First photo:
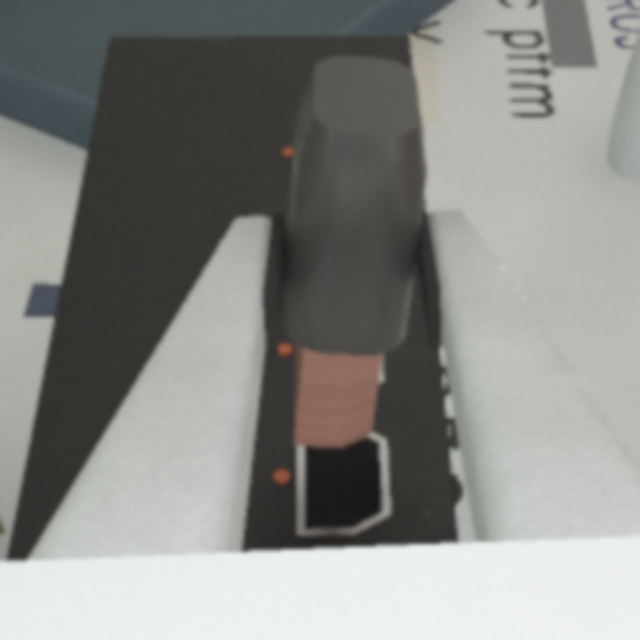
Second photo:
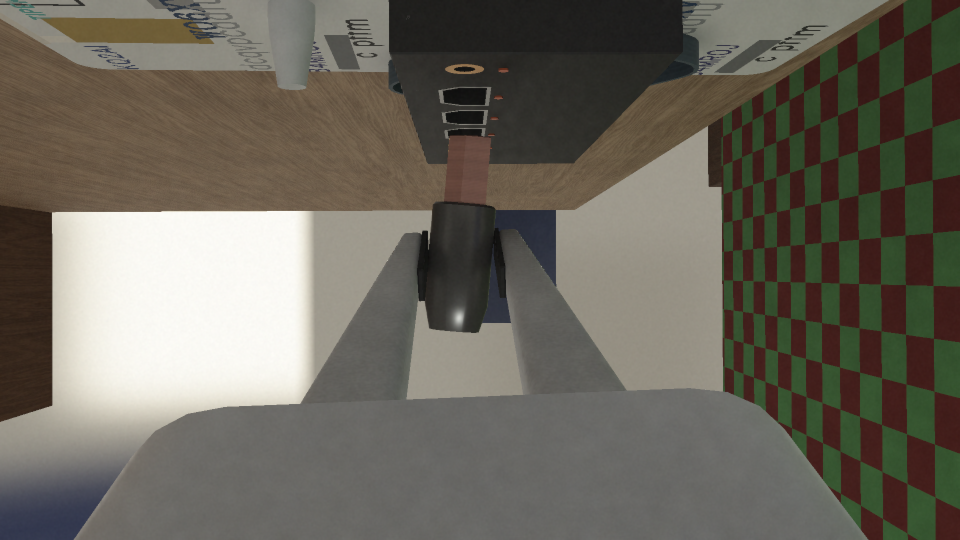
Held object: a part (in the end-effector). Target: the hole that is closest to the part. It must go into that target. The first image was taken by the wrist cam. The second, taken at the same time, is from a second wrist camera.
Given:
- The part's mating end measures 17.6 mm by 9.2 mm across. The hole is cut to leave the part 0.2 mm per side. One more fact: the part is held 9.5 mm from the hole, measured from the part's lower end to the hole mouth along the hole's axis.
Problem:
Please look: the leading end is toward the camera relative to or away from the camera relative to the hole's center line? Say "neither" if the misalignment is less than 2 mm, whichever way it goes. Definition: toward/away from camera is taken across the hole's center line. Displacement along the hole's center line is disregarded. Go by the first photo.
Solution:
Away
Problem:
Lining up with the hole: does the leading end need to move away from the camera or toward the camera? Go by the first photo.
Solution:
Toward
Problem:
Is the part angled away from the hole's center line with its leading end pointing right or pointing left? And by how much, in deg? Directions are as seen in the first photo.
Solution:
Left, 5°
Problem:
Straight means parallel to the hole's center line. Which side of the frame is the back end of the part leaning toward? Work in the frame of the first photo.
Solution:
Right
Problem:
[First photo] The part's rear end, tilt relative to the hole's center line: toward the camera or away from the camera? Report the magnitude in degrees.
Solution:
0°
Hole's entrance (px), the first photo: (343, 476)
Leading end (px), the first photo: (332, 399)
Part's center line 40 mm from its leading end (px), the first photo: (363, 120)
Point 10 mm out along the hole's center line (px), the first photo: (342, 416)
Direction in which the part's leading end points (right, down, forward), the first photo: [-0.10, 0.79, 0.60]
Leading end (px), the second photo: (470, 141)
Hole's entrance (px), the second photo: (464, 96)
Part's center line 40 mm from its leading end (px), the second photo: (455, 314)
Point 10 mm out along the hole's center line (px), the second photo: (464, 140)
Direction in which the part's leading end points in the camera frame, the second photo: [0.09, -1.00, 0.00]
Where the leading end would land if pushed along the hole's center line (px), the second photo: (469, 100)
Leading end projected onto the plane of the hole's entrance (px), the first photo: (333, 456)
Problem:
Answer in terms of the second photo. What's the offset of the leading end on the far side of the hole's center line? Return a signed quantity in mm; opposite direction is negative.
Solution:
3.7
